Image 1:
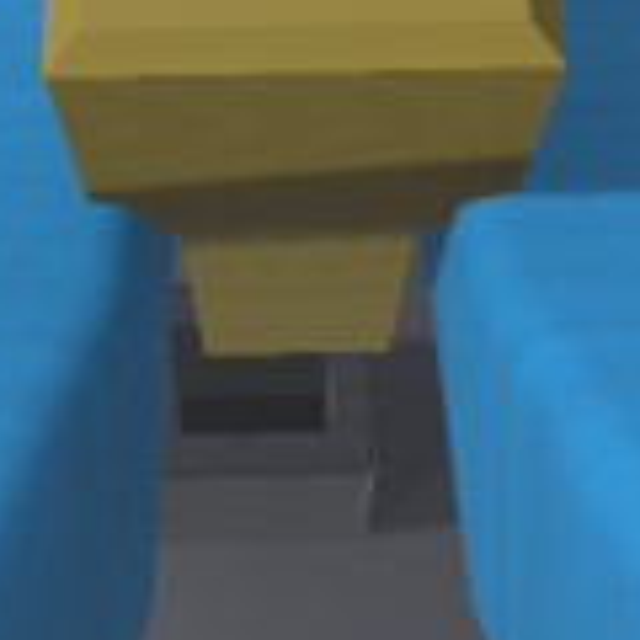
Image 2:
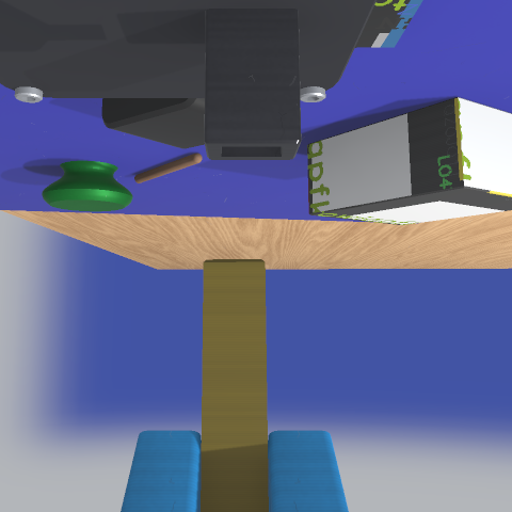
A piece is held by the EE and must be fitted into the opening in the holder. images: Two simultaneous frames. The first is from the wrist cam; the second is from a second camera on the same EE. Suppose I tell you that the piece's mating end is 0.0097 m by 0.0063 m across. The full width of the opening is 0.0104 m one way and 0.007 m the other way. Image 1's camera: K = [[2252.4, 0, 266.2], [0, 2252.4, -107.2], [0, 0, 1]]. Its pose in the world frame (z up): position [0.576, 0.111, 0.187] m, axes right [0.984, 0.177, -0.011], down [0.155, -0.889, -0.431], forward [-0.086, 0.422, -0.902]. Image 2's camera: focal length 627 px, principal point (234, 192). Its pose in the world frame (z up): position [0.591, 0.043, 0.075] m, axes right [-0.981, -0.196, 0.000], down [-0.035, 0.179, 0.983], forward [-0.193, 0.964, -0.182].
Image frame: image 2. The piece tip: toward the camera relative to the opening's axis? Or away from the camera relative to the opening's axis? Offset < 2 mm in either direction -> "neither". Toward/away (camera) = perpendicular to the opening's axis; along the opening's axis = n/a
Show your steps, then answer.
Image 2: leading end at (234, 261), opening at (251, 151)
Image 1: leading end at (295, 295), opening at (246, 376)
Let g be the gap along the axis, d the offset away from image 2's camera, and s the offset to the right in image 2
s ≈ -3.0 mm
In image 2 it looks 17.8 mm out along the axis: 0.97 g + 0.24 d = 17.8
In image 1 it looks 4.0 mm out along the axis: 0.23 g + 0.97 d + 0.05 s = 4.0
Solving: g = 18.4 mm, d = -0.1 mm
So: neither
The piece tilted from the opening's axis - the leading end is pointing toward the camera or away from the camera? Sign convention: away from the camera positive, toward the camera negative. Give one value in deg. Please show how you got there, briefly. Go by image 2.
Leading end at (234, 261)
30 mm back along its center line: (234, 460)
If it were straight, that would be at (234, 457)
The difference has a component of 3.5 px toward the camera
At about 1.56 px/mm, that's 3.5 / 1.56 = 2.2 mm
Its back end leans asin(2.2 / 30) = 4° that way, so its leading end points away from the camera
So: 4
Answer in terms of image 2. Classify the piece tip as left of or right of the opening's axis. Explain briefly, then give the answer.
Leading end at (234, 261), opening at (251, 151)
Gap along the axis ≈ 18.4 mm
Pushed straight in, it lands at (234, 151)
Its miss has a component of 17.6 px left
Scale that way ≈ 5.95 px/mm
Offset = 17.6 / 5.95 = 3.0 mm
So: Left
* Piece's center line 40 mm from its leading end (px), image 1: (296, 87)
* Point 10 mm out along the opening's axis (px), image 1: (243, 334)
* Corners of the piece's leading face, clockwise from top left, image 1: (213, 248), (374, 245), (378, 343), (215, 346)
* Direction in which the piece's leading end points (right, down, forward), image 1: [0.01, 0.36, 0.93]
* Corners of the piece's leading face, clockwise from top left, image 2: (206, 259), (261, 259), (260, 264), (208, 264)
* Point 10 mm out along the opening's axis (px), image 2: (252, 210)
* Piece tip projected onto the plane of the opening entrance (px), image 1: (295, 376)
